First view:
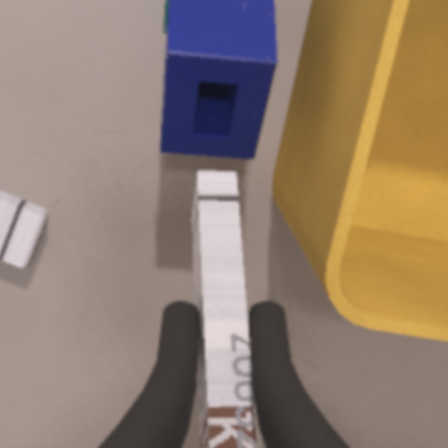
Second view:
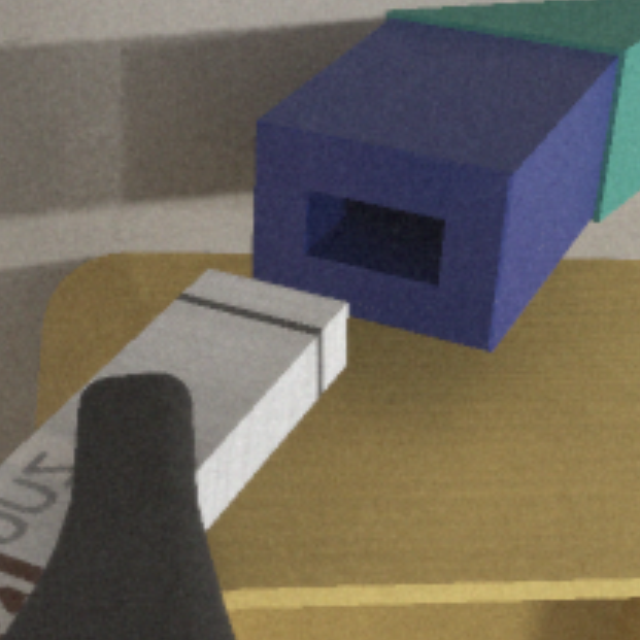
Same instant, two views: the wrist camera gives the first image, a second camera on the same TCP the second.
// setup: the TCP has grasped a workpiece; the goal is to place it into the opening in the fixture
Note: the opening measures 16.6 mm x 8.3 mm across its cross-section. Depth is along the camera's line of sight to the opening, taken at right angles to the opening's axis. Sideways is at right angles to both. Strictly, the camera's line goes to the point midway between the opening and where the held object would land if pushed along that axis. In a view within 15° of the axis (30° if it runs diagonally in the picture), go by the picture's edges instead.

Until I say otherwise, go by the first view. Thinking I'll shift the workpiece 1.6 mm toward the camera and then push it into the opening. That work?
Not yet. Tilt the workpiece's rear end 3 degrees left, pivoting on its tip. Then make that move, and push it straight in.
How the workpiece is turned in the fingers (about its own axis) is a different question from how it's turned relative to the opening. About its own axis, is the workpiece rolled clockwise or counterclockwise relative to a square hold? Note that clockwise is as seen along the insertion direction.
Clockwise
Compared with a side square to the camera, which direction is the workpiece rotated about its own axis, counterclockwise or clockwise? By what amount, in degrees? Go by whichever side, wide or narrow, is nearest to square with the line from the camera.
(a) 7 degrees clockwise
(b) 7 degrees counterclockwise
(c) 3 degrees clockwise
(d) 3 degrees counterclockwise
a
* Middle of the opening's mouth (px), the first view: (214,111)
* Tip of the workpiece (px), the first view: (212,193)
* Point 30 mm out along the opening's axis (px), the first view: (213,224)
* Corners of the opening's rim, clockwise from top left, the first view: (198,80), (238,84), (228,138), (191,135)
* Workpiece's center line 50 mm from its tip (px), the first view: (225,429)
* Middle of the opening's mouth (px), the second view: (372,237)
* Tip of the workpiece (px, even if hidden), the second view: (279,313)
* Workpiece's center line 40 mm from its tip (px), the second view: (73,530)
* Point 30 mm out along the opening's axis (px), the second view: (256,355)
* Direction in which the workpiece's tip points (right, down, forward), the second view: [0.50, -0.50, 0.70]
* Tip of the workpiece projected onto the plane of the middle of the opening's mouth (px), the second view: (359,234)
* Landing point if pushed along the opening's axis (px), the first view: (213,116)
